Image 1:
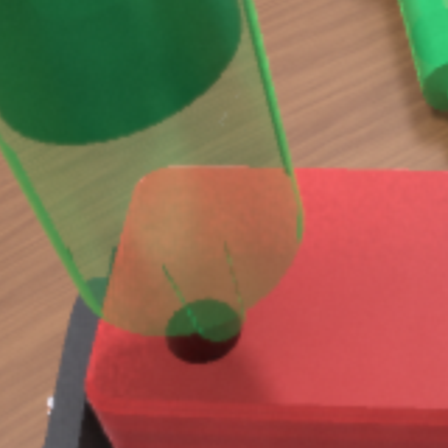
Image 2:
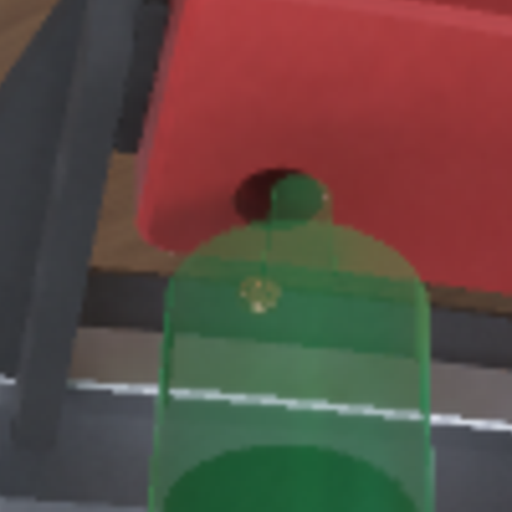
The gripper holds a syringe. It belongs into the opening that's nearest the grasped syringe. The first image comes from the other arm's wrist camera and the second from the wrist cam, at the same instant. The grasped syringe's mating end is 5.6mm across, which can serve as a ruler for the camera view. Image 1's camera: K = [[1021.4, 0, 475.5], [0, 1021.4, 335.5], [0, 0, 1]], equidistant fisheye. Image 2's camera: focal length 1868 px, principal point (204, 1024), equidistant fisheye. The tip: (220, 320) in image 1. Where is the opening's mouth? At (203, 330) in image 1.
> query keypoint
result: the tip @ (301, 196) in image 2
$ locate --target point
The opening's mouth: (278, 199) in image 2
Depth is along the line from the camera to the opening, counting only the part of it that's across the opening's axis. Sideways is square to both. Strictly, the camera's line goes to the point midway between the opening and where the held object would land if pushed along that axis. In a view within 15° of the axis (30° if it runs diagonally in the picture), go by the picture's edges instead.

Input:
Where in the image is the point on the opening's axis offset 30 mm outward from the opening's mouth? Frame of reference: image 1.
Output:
(132, 80)
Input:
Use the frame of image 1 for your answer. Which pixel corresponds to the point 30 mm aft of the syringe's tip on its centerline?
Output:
(123, 74)
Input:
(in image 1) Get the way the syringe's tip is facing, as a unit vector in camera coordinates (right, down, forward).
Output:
[0.03, 0.54, 0.84]
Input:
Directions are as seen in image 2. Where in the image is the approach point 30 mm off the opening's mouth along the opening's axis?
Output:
(299, 496)
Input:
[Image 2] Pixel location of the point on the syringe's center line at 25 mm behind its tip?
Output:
(292, 439)
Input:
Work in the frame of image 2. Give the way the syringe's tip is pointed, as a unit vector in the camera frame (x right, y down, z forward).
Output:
[0.05, -0.94, 0.35]
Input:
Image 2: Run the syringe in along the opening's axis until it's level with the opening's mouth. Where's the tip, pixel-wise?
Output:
(300, 193)
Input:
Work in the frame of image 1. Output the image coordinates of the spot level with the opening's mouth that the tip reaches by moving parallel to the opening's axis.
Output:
(221, 322)
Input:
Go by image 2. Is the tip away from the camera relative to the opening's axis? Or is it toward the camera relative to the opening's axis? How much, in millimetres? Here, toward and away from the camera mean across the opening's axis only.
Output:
Toward, 0.5 mm
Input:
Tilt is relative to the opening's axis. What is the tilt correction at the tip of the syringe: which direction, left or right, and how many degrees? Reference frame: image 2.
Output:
Left, 5°
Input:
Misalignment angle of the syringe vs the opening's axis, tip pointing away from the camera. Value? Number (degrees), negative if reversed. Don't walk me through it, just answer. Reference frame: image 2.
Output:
0
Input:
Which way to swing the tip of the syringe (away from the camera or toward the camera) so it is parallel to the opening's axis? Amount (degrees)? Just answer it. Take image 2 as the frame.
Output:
0°
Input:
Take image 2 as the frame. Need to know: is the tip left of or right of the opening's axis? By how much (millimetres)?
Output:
Right, 1.8 mm
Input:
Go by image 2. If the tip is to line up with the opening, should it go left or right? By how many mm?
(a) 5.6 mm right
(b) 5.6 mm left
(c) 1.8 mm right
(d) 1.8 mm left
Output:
d
